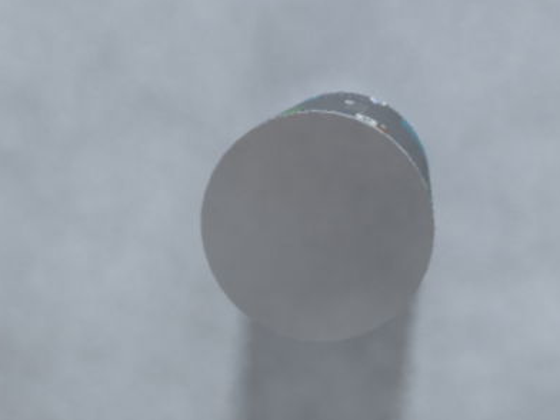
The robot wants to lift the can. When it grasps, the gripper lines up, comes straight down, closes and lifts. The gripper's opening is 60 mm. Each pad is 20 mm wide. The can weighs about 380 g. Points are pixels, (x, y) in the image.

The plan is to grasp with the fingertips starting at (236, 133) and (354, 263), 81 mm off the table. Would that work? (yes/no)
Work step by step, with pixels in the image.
Way in: a finger hits the can at (384, 287).
Answer: no
